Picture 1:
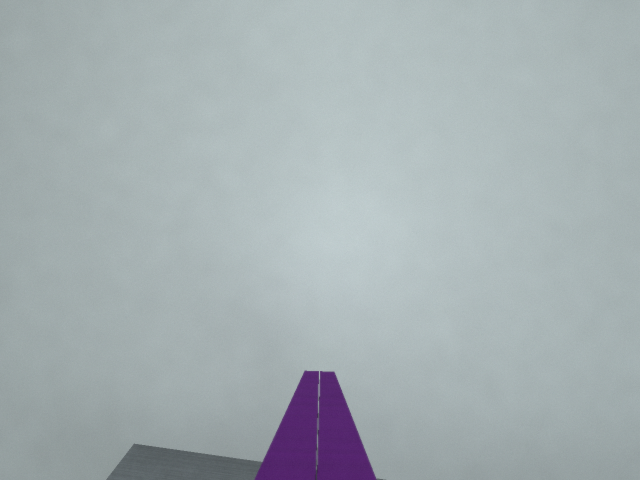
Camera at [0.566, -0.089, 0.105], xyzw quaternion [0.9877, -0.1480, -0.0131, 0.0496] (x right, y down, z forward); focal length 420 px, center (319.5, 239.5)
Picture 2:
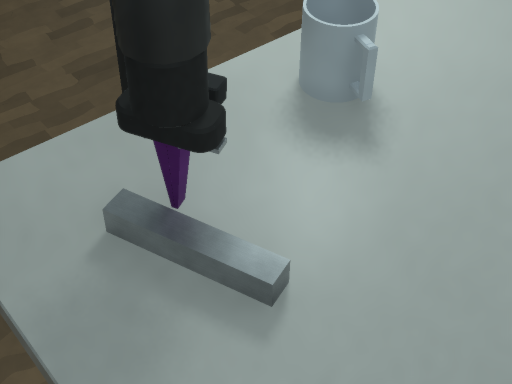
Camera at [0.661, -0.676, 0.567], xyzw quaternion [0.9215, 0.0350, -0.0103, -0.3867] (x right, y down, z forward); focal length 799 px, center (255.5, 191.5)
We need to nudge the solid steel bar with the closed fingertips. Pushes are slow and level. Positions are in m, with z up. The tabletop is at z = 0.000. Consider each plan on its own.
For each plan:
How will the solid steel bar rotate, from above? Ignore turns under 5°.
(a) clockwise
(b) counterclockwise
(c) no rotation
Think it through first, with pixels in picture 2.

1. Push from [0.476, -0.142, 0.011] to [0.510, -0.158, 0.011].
Center of mass: [194, 245]
Path: [101, 205] to [132, 219]
Looking along the push, its line passes 0.002 m left of the center of mass.
That leaves almost no lever to turn it.
Answer: c

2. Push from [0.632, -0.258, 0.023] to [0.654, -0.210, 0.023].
Center of mass: [194, 245]
Path: [251, 303] to [281, 261]
Looking along the push, its line passes 0.082 m right of the center of mass.
Pushing on the right turns it counterclockwise.
Answer: b

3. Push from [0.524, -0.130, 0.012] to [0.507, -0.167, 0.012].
Center of mass: [194, 245]
Path: [152, 199] to [127, 225]
Looking along the push, its line passes 0.070 m right of the center of mass.
Pushing on the right turns it counterclockwise.
Answer: b

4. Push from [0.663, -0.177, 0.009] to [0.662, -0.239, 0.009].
Center of mass: [194, 245]
Path: [291, 244] to [287, 297]
Looking along the push, its line passes 0.089 m left of the center of mass.
Pushing on the left turns it clockwise.
Answer: a

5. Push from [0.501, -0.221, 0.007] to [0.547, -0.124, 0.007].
Center of mass: [194, 245]
Path: [111, 271] to [176, 199]
Looking along the push, its line passes 0.052 m left of the center of mass.
Pushing on the left turns it clockwise.
Answer: a

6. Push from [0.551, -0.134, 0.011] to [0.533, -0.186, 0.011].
Center of mass: [194, 245]
Path: [178, 203] to [151, 242]
Looking along the push, its line passes 0.040 m right of the center of mass.
Pushing on the right turns it counterclockwise.
Answer: b

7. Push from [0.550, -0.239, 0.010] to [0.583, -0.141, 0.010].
Center of mass: [194, 245]
Path: [161, 288] to [210, 211]
Looking along the push, its line passes 0.007 m left of the center of mass.
Pushing on the left turns it clockwise.
Answer: a

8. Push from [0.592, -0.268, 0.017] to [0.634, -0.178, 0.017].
Center of mass: [194, 245]
Path: [203, 313] to [260, 238]
Looking along the push, its line passes 0.050 m right of the center of mass.
Pushing on the right turns it counterclockwise.
Answer: b
